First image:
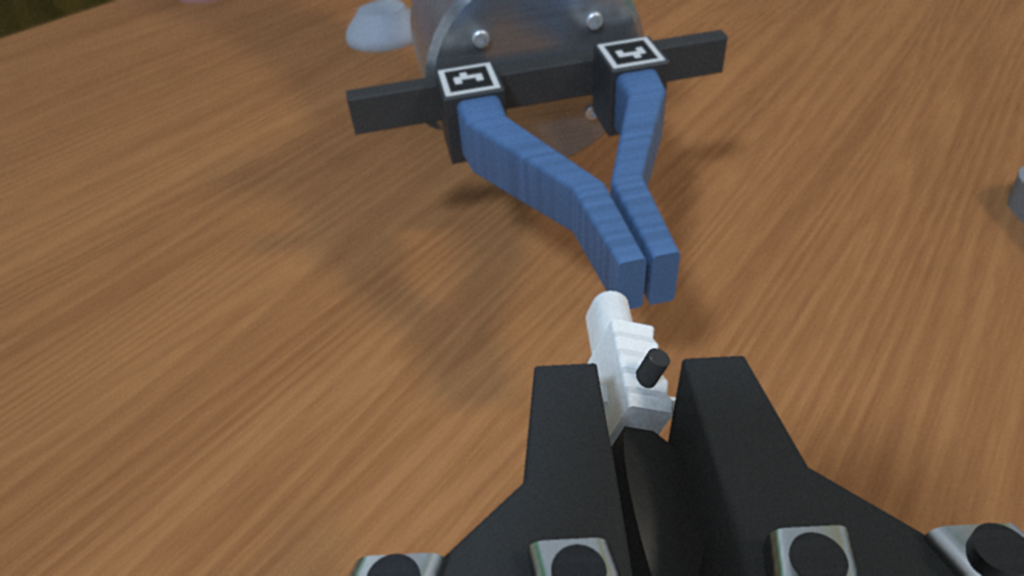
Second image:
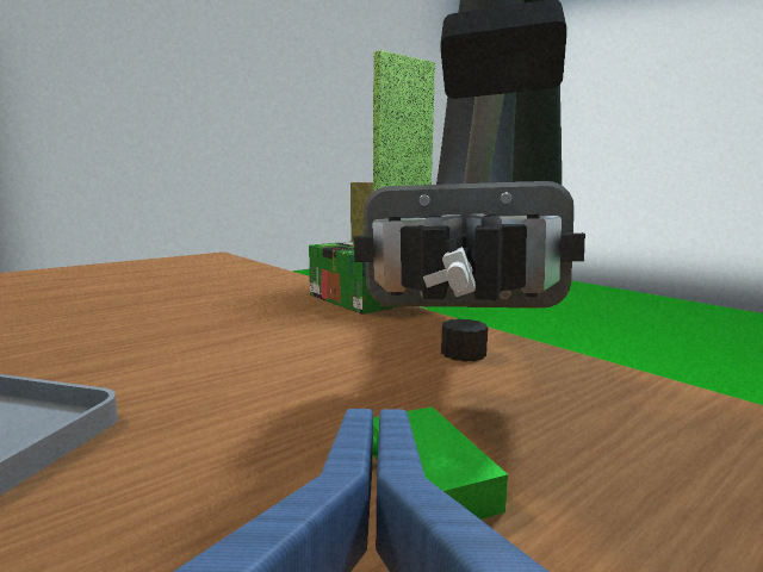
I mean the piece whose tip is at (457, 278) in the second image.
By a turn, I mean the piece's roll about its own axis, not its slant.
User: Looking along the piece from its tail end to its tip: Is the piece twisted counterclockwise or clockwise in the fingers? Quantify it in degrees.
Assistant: clockwise, 19°
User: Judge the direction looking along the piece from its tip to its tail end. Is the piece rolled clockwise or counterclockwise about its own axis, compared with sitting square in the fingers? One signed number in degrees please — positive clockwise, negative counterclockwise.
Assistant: -19
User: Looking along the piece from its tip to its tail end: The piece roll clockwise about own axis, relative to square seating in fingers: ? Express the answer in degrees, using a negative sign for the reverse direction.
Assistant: -19
